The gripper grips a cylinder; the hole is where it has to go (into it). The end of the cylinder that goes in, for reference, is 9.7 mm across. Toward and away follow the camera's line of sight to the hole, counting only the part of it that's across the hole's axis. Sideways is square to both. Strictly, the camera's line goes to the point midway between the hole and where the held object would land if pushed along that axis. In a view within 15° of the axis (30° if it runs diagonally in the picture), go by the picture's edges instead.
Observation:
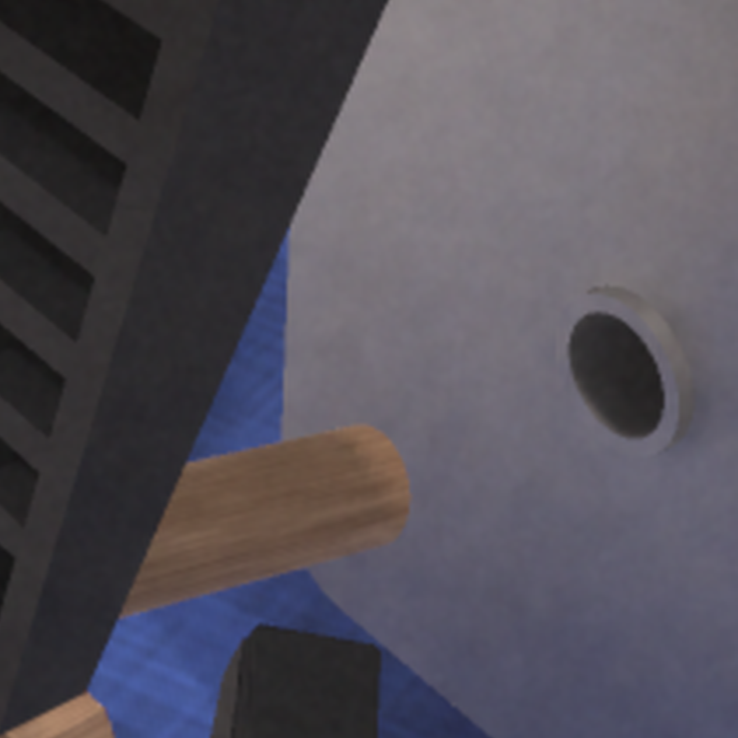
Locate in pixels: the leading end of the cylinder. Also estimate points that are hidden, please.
(367, 485)
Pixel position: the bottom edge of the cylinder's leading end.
(387, 544)
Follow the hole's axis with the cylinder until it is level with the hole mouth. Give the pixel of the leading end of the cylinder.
(567, 387)
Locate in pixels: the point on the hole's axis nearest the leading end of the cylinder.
(413, 476)
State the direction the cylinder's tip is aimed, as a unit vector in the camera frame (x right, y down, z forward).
[0.72, -0.07, 0.69]
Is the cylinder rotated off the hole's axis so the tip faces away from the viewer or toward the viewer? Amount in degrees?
10.2 deg away
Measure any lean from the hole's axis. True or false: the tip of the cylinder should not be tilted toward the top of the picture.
False
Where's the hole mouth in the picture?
(615, 375)
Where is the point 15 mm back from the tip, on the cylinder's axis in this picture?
(220, 522)
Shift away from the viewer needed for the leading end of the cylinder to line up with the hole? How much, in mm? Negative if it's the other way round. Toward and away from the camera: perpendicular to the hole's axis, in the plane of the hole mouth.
-6.6
